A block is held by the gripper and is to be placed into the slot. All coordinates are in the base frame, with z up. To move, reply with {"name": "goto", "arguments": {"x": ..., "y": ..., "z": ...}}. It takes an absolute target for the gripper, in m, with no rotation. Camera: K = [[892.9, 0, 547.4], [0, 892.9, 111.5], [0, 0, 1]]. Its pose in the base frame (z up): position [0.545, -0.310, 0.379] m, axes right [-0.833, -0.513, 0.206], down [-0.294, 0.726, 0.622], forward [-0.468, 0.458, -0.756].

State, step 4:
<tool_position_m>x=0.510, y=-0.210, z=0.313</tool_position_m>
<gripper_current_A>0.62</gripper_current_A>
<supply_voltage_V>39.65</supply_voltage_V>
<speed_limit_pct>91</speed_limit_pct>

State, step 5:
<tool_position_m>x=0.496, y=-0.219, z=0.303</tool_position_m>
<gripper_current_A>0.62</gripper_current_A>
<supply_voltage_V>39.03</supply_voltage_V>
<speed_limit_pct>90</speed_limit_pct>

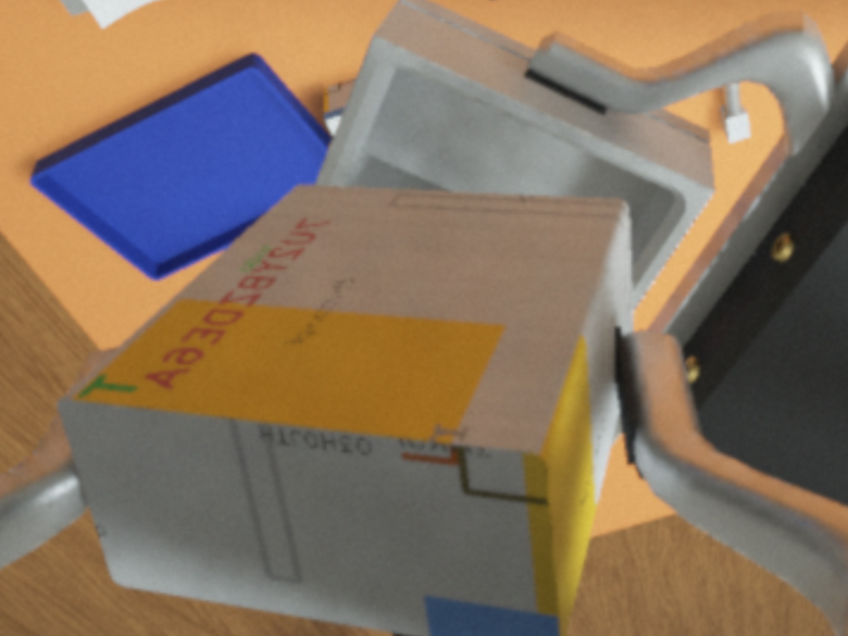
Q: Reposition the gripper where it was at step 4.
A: {"name": "goto", "arguments": {"x": 0.510, "y": -0.210, "z": 0.313}}
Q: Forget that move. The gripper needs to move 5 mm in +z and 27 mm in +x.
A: {"name": "goto", "arguments": {"x": 0.523, "y": -0.219, "z": 0.308}}
